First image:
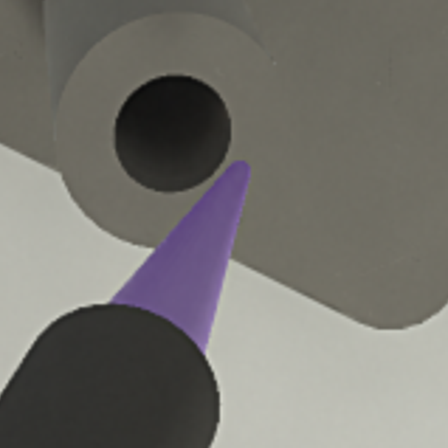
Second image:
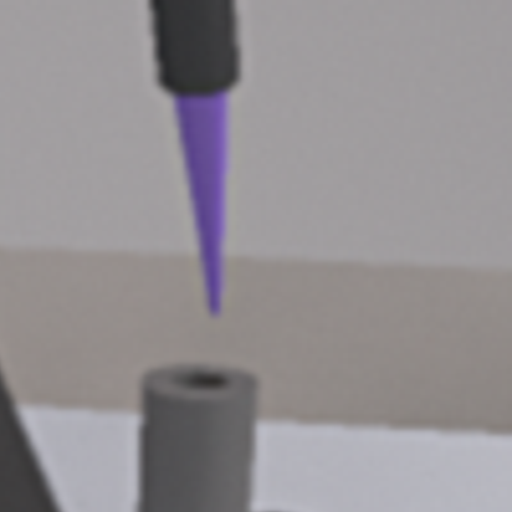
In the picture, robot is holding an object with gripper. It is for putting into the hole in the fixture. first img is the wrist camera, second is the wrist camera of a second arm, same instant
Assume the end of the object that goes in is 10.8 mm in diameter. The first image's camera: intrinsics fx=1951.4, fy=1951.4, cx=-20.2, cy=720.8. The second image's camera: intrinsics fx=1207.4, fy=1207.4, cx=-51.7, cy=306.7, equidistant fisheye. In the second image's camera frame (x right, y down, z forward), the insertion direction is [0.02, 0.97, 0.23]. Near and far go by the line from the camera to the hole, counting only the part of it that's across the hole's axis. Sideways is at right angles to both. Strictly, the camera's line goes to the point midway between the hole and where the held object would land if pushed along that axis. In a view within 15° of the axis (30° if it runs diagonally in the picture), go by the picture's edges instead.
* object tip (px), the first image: [239, 171]
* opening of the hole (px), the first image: [172, 134]
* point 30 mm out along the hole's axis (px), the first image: [198, 233]
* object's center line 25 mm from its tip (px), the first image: [184, 275]
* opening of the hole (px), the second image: [200, 380]
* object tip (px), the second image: [215, 313]
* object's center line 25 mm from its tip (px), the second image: [208, 198]
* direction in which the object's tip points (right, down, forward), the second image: [0.15, 0.87, 0.47]
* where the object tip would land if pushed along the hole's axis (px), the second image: [212, 374]
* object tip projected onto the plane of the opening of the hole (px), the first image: [226, 133]
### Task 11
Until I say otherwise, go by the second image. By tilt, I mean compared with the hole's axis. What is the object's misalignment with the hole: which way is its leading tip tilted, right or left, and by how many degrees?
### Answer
Right, 5 degrees
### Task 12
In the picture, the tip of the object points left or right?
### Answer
right
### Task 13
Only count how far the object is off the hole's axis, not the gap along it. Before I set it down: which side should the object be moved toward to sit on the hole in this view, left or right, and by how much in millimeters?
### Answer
Left, 2.5 millimeters
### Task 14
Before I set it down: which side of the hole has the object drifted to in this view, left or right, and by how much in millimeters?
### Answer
Right, 2.5 millimeters
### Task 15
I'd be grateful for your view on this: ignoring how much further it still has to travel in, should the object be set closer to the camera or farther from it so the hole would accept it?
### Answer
closer
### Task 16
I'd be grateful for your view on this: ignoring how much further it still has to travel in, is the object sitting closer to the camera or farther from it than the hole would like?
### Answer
farther
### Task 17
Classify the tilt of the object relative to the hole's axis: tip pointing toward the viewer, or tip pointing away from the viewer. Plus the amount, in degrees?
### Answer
away, 16°
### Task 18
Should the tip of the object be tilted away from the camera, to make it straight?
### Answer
No
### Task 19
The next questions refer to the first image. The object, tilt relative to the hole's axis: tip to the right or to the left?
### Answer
right
